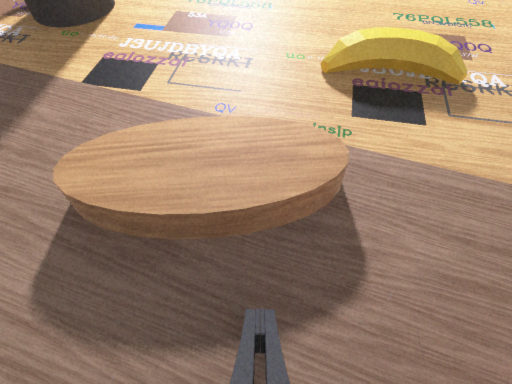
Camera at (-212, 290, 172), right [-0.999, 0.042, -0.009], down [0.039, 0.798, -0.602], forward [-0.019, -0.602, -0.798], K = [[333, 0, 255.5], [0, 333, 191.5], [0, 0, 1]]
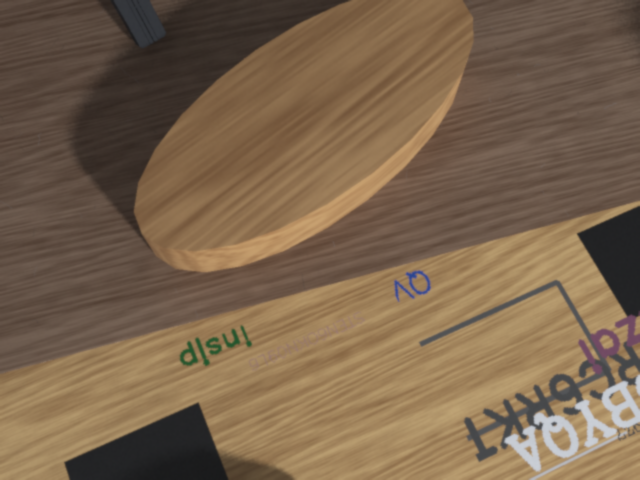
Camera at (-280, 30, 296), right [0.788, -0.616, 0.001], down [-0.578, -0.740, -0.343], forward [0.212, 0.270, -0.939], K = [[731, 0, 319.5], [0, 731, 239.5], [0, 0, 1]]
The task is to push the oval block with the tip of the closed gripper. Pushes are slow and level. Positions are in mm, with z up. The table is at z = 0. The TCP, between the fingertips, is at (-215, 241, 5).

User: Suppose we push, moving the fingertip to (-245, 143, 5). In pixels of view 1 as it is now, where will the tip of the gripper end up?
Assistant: (298, 165)

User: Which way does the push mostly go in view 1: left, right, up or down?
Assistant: up

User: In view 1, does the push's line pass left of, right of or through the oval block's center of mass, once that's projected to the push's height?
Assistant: Right of it

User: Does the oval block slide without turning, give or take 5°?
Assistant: No
